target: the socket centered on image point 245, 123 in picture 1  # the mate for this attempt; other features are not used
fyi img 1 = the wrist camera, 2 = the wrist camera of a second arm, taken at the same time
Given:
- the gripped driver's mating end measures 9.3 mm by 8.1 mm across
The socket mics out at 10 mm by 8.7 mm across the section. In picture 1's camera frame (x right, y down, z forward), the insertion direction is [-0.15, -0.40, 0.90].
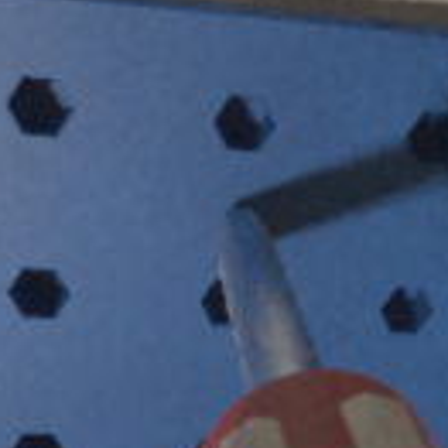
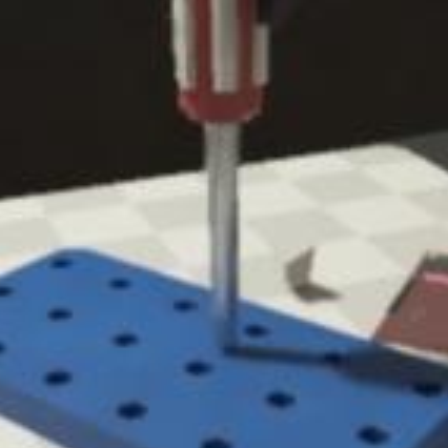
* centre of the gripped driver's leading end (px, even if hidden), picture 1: (240, 232)
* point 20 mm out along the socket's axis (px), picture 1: (259, 152)
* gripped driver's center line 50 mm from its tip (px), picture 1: (279, 361)
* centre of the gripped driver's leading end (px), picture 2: (226, 340)
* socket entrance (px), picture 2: (257, 330)
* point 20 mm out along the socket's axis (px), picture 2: (257, 276)
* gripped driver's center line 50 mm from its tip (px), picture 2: (223, 194)
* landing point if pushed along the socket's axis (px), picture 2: (226, 350)
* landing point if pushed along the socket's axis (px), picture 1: (238, 226)
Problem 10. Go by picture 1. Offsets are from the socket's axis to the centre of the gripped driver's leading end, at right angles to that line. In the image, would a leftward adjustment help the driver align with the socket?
No
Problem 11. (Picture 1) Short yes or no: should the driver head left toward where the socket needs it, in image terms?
No
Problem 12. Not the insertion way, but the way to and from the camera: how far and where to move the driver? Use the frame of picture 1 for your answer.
15.8 mm closer to the camera
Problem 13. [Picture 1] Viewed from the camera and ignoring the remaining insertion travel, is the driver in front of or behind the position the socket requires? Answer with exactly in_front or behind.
behind
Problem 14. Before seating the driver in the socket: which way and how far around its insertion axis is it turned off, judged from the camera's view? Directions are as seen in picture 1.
counterclockwise 8°
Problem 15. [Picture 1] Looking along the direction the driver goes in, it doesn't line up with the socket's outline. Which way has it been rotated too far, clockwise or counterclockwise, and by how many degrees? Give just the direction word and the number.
counterclockwise 8
